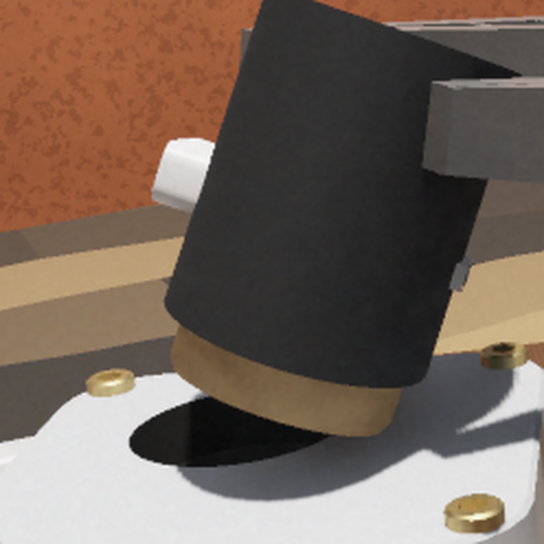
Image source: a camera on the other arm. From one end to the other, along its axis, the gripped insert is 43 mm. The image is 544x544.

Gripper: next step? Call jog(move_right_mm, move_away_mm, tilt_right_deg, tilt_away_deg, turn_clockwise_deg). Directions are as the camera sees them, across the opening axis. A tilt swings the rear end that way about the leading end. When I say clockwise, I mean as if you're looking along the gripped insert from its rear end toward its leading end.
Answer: jog(-5.0, 8.1, -25, -4, 0)
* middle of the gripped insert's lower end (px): (279, 395)
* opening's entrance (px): (240, 424)
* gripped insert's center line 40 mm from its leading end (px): (387, 59)
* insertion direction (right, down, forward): [0.09, 0.95, 0.30]
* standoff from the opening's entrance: 5.7 mm
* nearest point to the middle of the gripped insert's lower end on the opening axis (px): (233, 380)
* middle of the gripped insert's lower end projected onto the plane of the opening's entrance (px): (286, 441)
